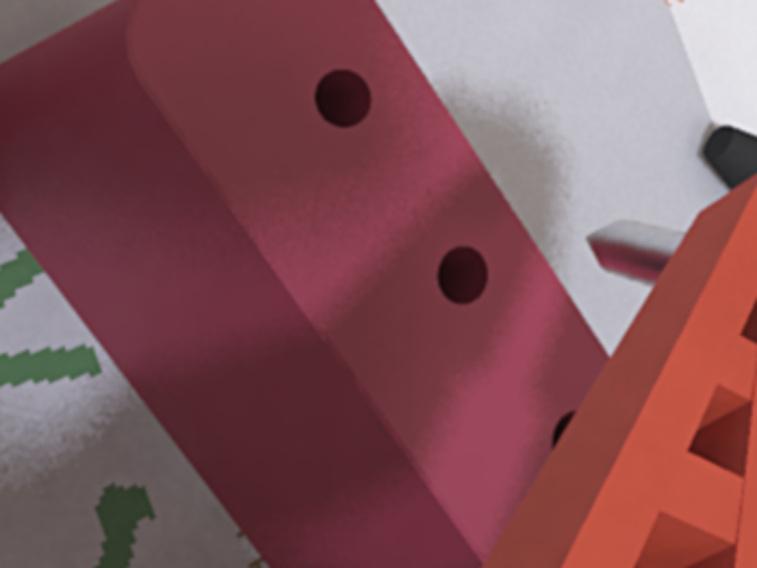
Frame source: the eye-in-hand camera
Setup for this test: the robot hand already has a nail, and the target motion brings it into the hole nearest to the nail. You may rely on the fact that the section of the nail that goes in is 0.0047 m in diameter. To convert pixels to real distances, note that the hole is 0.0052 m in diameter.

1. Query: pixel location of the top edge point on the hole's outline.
(458, 246)
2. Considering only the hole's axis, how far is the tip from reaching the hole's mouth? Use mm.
9.9 mm
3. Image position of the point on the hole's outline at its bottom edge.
(468, 304)
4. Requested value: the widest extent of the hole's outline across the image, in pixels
59 px
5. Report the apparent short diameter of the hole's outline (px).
50 px
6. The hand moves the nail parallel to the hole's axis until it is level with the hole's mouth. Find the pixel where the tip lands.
(520, 256)
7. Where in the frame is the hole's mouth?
(463, 275)
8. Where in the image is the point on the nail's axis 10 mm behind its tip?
(636, 251)
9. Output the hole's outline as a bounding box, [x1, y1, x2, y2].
[437, 245, 488, 304]
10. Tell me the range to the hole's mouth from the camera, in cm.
13.3 cm
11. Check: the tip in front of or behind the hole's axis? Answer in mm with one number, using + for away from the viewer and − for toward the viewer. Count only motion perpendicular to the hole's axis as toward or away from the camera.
6.2
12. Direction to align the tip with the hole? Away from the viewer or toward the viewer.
toward
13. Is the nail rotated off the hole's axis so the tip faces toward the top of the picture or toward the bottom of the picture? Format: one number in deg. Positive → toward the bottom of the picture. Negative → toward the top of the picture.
-11
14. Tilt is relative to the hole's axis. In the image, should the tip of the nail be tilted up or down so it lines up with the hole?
down
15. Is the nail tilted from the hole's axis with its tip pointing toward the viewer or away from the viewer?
away
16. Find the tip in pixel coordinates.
(589, 238)
